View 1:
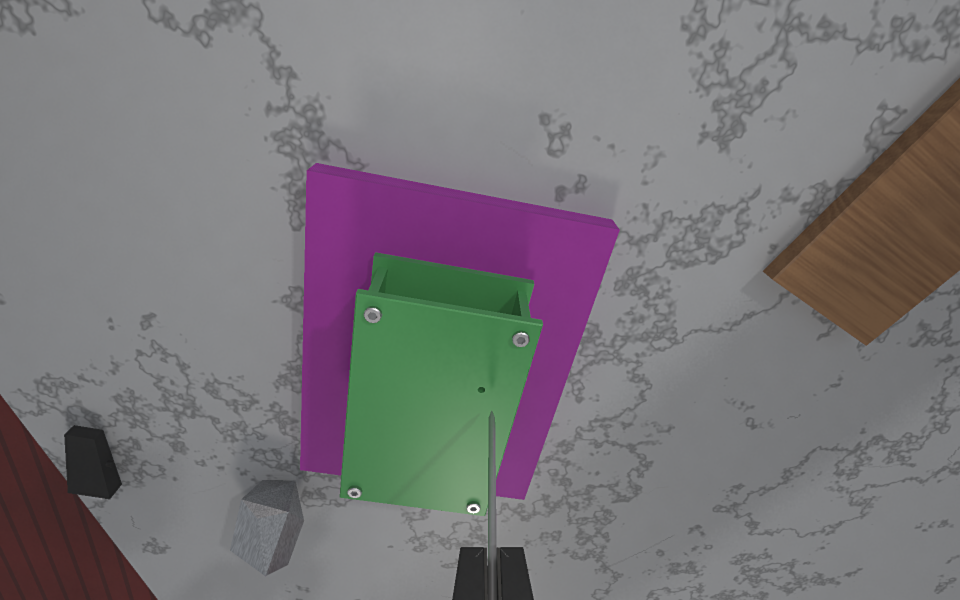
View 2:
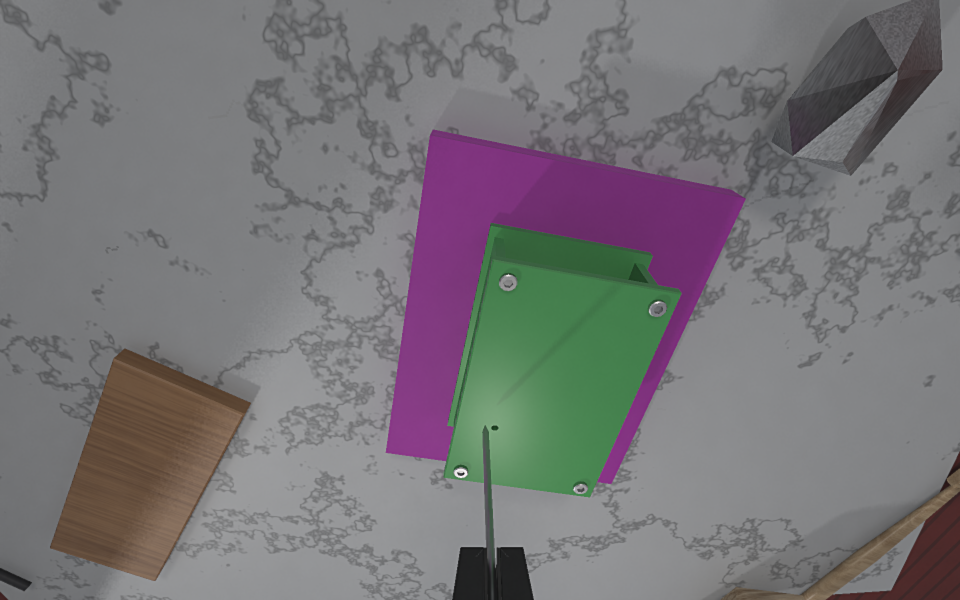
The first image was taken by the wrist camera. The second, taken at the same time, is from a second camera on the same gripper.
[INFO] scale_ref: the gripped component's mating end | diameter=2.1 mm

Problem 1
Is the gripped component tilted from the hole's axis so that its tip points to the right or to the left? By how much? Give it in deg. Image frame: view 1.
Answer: 1° right
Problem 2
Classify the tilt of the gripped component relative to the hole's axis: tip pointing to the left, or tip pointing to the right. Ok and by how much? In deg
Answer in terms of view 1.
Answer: 1° right
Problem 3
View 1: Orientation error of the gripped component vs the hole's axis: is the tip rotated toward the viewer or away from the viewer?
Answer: Toward
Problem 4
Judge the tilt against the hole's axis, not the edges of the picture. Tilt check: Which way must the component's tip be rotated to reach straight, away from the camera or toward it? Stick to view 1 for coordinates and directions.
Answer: The tip must be rotated 3° away from the camera.
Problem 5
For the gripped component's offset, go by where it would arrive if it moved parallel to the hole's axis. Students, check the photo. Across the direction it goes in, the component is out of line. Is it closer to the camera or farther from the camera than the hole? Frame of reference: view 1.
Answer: Farther
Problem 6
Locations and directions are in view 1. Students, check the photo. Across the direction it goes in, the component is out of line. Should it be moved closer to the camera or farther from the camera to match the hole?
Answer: Closer
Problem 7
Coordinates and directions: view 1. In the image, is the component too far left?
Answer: No
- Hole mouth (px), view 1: x=481, y=389
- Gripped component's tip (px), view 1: x=491, y=410
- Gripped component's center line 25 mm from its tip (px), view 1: x=492, y=477
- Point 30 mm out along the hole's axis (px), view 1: x=481, y=463
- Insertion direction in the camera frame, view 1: [0.00, -0.48, 0.88]
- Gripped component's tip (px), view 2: x=485, y=425
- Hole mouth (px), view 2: x=494, y=428
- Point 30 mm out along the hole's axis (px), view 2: x=497, y=505
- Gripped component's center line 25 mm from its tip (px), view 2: x=487, y=486
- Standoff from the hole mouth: 4.1 mm
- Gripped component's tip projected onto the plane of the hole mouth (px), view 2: x=485, y=416
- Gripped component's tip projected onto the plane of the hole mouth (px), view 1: x=491, y=402
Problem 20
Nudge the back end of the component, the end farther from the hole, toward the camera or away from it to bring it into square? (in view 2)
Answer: Away from it
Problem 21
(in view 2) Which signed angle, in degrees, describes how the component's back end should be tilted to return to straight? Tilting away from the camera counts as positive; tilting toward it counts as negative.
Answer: +3°
